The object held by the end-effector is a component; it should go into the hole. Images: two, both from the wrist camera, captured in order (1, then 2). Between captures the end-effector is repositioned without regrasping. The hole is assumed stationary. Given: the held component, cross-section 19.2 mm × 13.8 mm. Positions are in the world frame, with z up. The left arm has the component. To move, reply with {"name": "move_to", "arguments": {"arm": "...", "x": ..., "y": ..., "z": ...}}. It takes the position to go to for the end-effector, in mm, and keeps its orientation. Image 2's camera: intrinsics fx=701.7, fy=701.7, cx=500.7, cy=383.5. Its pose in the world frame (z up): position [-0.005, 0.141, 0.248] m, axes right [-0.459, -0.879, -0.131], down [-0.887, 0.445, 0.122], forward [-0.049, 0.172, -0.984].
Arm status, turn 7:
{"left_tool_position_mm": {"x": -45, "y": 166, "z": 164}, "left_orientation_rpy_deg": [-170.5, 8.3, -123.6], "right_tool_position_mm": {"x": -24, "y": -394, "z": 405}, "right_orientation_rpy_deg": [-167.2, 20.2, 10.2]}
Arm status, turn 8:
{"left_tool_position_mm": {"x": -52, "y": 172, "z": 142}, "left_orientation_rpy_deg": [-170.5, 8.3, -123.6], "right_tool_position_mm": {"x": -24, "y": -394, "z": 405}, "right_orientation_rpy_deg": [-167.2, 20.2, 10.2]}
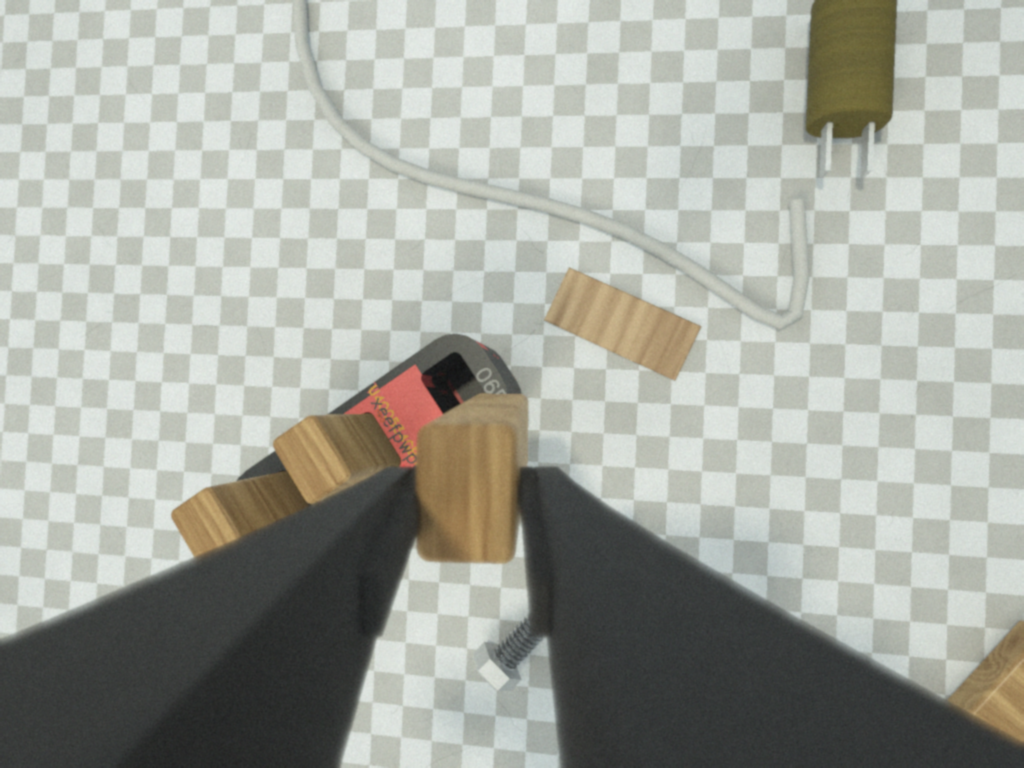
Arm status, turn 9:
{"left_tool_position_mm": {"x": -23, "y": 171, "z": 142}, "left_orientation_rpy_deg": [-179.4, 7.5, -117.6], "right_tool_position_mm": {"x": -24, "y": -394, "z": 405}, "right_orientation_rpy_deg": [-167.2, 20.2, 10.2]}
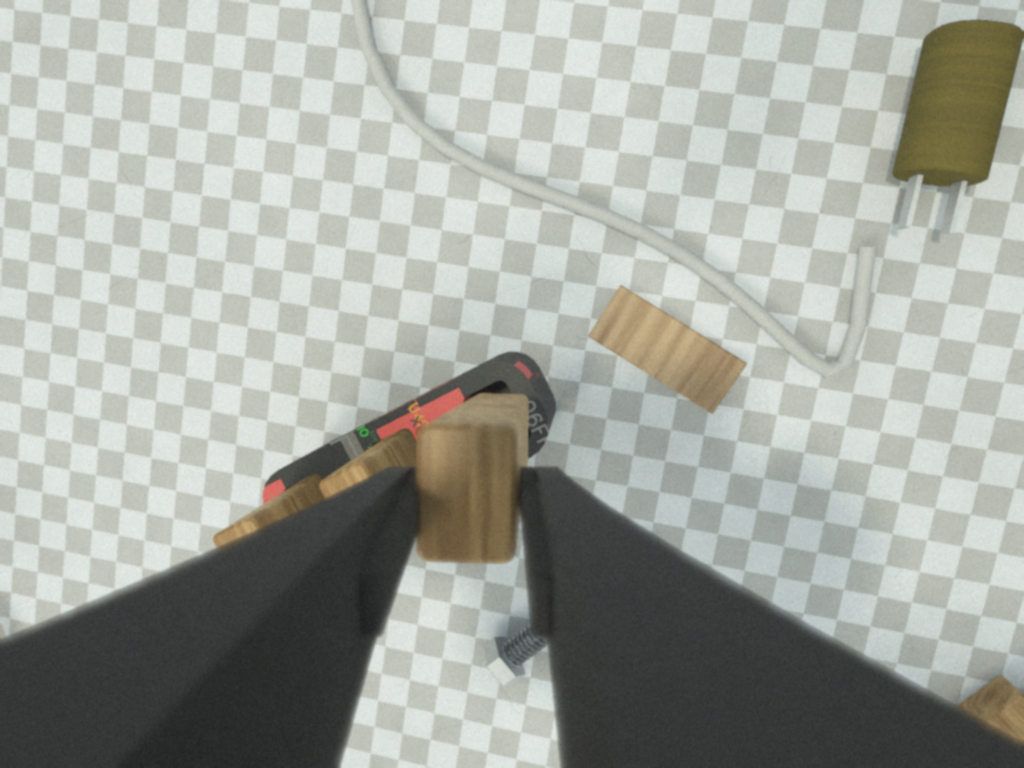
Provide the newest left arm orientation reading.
[-179.4, 7.5, -117.6]
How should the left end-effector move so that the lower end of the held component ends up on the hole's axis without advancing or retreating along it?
{"name": "move_to", "arguments": {"arm": "left", "x": -23, "y": 177, "z": 142}}
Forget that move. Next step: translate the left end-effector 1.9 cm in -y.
{"name": "move_to", "arguments": {"arm": "left", "x": -23, "y": 152, "z": 142}}
